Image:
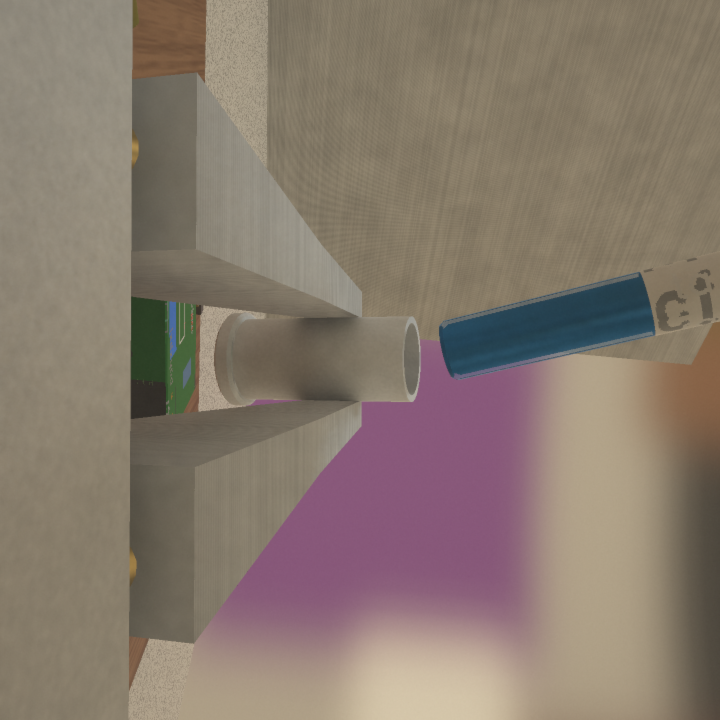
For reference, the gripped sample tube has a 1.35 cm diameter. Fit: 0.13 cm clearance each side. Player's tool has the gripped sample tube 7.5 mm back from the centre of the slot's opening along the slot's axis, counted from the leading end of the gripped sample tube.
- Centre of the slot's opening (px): (412, 359)
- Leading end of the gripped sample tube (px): (446, 351)
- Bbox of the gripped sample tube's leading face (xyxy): [438, 324, 454, 378]
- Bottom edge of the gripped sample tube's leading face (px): (453, 378)
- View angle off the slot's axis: 78°
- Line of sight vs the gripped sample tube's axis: 80°
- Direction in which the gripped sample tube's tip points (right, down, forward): [-0.93, 0.23, 0.28]
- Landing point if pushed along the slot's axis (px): (413, 351)
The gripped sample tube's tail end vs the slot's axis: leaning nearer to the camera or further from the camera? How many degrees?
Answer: Nearer, 1°
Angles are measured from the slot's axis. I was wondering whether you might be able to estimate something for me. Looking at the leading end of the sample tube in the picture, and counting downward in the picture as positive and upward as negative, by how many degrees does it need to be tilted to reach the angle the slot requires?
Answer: -13°
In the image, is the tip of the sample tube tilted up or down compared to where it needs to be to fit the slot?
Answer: down
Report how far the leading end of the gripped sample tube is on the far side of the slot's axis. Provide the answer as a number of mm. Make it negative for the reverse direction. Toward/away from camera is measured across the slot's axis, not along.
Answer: 1.5
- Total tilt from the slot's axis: 13°
